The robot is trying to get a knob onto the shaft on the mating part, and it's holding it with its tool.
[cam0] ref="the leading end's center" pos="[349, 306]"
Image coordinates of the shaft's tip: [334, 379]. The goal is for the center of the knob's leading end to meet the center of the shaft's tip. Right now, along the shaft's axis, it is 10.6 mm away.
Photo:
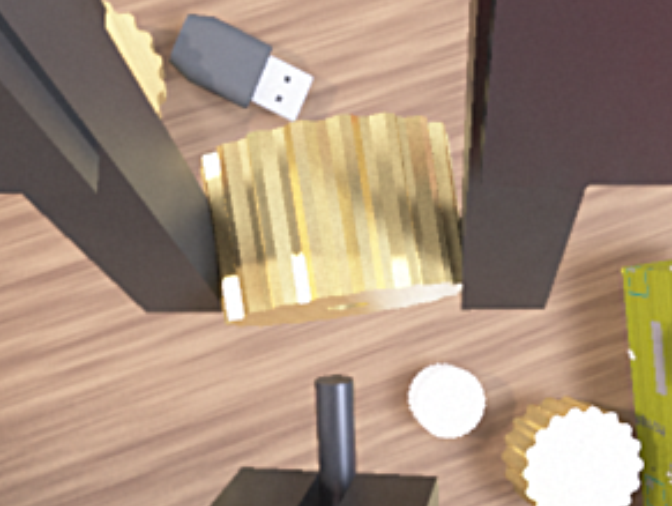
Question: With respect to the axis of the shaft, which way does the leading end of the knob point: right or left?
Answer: Right
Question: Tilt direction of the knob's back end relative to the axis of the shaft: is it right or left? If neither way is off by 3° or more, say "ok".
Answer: Left
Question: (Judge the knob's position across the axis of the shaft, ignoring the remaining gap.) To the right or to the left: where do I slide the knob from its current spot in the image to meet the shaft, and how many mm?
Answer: To the left, 2.5 mm
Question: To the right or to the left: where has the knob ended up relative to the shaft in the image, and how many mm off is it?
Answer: To the right, 2.5 mm
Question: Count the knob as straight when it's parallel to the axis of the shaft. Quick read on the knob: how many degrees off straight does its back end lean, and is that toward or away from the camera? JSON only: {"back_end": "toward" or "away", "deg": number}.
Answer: {"back_end": "away", "deg": 16}
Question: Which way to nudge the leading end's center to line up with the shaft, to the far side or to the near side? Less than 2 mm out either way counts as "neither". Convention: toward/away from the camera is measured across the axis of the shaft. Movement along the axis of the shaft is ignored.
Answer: neither
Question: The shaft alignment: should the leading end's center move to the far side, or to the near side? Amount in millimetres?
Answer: Far side, 0.5 mm
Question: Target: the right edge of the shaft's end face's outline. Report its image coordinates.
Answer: [353, 379]
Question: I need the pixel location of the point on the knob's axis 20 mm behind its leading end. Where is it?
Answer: [326, 162]
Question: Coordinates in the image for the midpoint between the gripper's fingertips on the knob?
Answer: [345, 276]
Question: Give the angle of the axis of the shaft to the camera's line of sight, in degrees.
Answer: 75°
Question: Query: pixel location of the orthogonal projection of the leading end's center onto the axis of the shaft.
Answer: [331, 306]
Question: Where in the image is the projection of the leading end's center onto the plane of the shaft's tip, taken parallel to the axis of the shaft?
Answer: [351, 380]
